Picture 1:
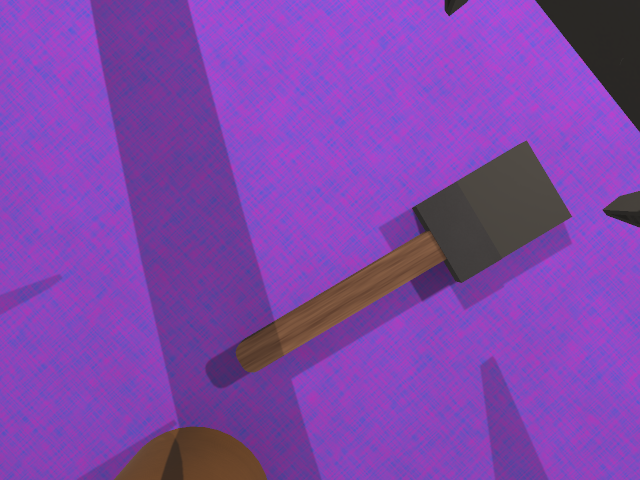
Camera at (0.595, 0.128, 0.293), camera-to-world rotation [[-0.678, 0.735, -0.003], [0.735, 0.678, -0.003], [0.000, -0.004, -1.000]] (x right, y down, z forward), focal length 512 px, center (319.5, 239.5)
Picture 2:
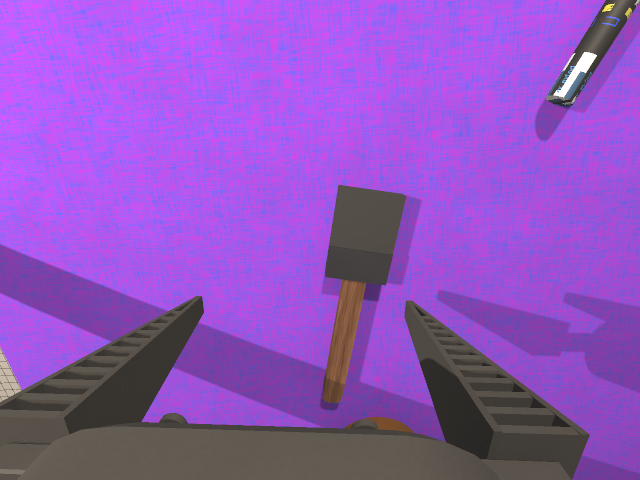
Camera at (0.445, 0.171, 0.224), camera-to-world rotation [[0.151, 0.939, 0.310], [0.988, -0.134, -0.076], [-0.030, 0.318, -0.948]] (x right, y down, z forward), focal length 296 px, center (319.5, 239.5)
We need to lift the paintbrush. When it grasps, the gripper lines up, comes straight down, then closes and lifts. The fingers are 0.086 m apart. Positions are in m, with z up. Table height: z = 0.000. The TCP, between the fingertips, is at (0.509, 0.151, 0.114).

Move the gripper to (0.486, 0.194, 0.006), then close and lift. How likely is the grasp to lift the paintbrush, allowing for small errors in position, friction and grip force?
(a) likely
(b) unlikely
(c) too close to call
a

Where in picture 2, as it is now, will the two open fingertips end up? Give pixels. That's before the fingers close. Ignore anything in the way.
(310, 194) and (427, 195)
